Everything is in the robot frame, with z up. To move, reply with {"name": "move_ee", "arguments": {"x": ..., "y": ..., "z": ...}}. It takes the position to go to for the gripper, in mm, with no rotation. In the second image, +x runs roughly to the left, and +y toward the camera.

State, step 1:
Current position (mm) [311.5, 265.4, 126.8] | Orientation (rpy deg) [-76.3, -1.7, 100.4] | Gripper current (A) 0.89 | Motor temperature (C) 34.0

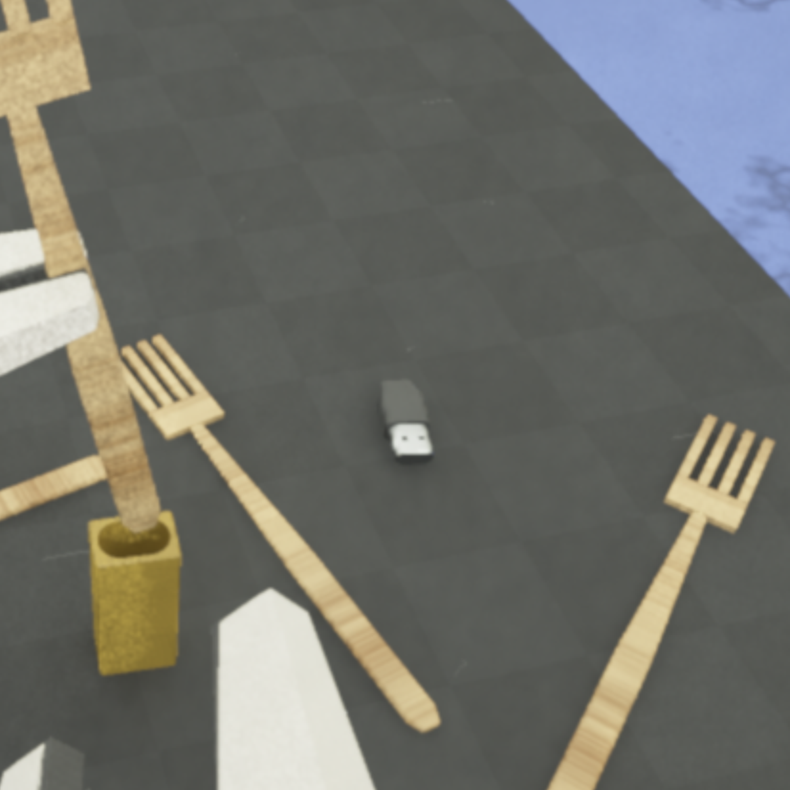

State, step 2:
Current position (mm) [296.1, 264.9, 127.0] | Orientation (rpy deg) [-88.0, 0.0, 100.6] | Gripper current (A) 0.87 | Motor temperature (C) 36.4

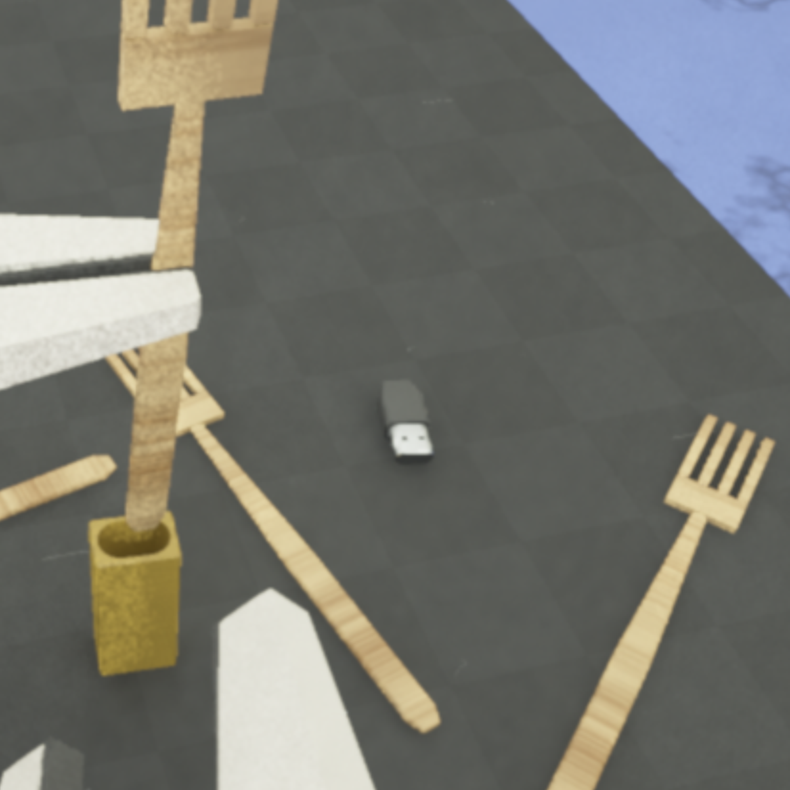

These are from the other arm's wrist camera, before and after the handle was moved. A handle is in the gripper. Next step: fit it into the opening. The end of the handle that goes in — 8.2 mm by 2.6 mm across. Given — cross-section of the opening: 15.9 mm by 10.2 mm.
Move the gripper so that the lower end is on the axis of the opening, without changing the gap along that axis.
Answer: {"name": "move_ee", "arguments": {"x": 298.4, "y": 260.7, "z": 127.0}}
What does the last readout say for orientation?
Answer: [-88.0, 0.0, 100.6]
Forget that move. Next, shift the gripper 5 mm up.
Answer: {"name": "move_ee", "arguments": {"x": 296.1, "y": 264.9, "z": 132.0}}
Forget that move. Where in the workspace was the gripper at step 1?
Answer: [311.5, 265.4, 126.8]
